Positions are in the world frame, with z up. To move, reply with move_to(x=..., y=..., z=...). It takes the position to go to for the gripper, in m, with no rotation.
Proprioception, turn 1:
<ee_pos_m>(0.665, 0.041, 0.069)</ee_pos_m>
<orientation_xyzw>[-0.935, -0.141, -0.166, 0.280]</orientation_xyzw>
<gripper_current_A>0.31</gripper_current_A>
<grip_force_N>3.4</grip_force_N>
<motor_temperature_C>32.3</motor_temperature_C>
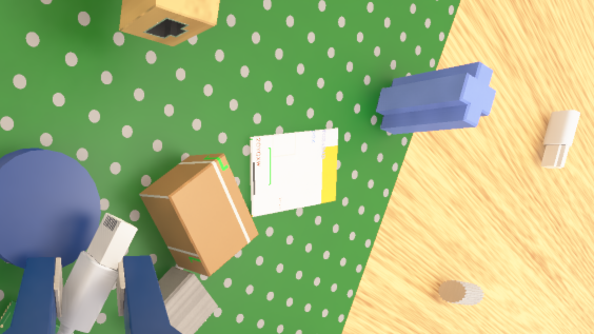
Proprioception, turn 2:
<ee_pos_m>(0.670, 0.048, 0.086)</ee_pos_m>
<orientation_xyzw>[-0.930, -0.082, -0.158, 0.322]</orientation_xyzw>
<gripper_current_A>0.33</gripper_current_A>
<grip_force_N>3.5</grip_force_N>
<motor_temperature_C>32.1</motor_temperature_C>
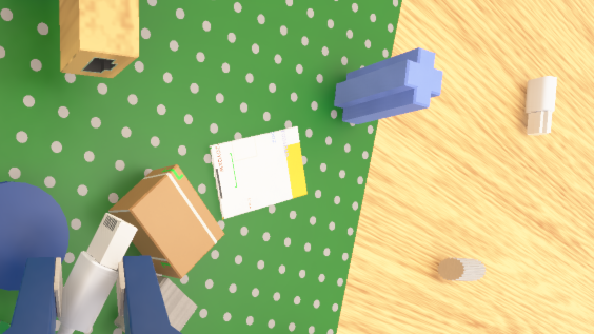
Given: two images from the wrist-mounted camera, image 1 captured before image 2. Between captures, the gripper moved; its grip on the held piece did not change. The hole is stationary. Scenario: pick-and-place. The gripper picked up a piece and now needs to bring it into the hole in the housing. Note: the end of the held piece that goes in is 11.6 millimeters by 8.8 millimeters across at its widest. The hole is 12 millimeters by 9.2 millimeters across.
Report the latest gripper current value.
0.33 A
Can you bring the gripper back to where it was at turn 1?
move_to(x=0.665, y=0.041, z=0.069)
